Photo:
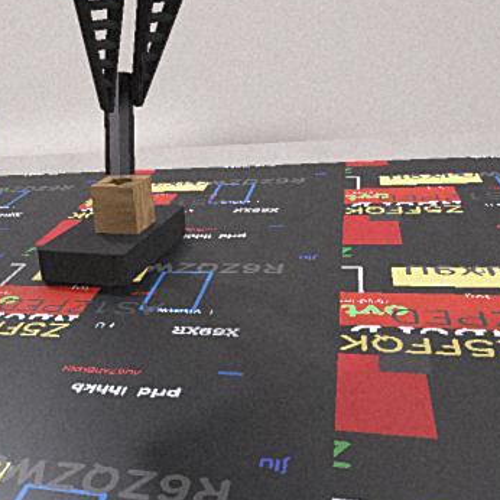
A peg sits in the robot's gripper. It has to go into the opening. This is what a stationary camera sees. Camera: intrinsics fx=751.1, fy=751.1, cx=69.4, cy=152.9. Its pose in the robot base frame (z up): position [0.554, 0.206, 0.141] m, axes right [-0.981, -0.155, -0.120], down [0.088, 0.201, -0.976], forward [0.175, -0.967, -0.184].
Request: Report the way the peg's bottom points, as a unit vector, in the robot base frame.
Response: [0.07, 0.19, -0.98]

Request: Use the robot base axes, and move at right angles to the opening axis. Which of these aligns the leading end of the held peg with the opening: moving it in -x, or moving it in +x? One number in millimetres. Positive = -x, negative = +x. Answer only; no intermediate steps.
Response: 0

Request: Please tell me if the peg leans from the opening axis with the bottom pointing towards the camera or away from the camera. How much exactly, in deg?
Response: towards, 11 deg

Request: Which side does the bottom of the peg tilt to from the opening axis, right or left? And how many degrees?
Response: left, 5 deg

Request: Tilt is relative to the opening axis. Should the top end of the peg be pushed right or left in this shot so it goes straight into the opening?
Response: Left.

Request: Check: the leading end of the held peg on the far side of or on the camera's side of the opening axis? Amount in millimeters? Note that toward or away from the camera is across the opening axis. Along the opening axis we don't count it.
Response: Hard to tell from this view: somewhere between 0 mm and 15 mm to the far side. A closer look or another angle would help.

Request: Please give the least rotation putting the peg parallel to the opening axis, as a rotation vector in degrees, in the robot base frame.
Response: [-11, 4, 0]
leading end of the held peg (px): (120, 174)
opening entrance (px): (120, 180)
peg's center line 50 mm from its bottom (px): (118, 86)
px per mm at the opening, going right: 1.8
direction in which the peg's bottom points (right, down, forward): [0.02, 1.00, 0.00]
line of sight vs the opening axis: 77 deg
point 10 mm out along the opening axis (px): (118, 163)
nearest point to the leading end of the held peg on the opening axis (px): (120, 176)
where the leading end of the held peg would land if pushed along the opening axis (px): (120, 179)
